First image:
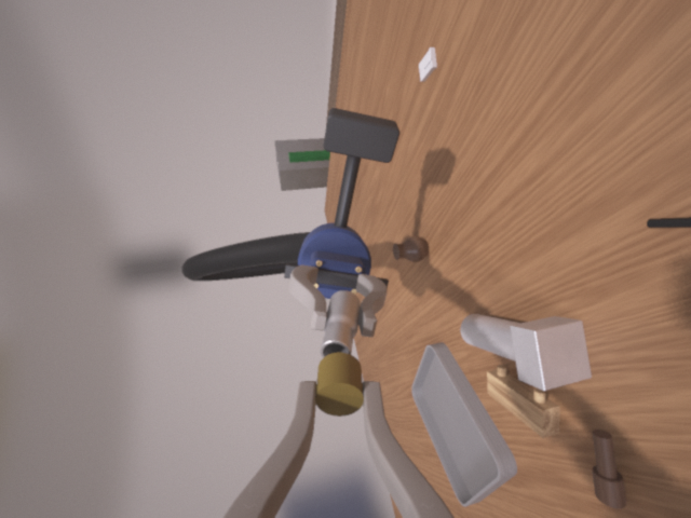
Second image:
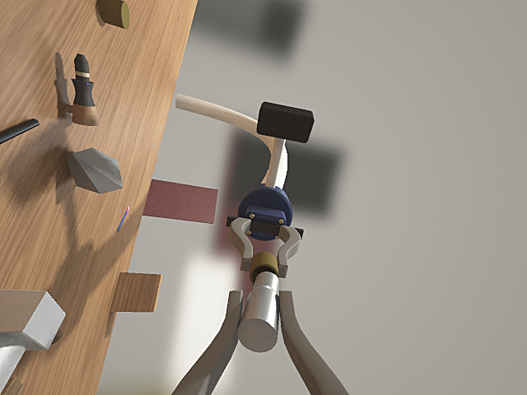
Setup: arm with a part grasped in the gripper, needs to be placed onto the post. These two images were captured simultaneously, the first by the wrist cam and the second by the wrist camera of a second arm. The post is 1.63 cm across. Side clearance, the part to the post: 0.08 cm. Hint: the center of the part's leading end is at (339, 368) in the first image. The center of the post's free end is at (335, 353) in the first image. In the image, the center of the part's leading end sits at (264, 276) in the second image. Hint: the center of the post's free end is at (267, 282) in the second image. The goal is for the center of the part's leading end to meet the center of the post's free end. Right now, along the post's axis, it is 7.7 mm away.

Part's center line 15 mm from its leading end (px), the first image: (339, 394)
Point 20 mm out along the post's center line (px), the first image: (329, 385)
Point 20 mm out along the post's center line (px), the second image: (270, 266)
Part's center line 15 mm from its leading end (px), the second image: (264, 265)
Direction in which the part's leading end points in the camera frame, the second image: [-0.02, 0.24, -0.97]
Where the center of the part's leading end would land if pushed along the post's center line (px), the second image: (262, 283)
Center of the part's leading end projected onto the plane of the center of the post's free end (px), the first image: (341, 356)
